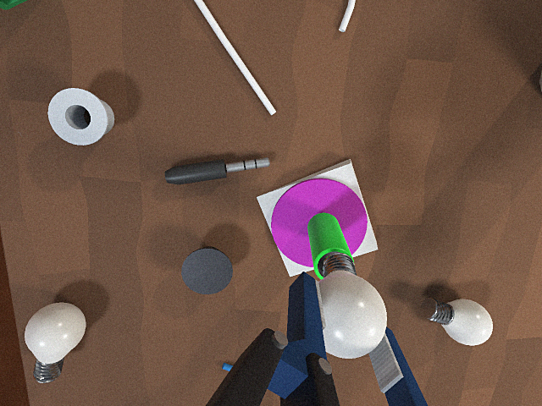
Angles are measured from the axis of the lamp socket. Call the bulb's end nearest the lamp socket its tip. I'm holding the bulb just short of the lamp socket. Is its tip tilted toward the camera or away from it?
Toward the camera.
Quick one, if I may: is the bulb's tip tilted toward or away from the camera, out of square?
Toward
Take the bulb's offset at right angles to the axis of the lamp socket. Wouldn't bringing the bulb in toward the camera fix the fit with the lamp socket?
No
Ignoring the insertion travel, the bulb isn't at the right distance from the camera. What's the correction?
Move it farther from the camera.
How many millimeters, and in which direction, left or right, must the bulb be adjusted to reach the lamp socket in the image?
2.5 mm, left
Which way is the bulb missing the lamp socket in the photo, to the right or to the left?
It's missing it to the right.
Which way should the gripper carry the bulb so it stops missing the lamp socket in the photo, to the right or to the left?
It should carry it to the left.
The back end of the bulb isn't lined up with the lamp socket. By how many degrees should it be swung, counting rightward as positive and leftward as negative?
+5.6°
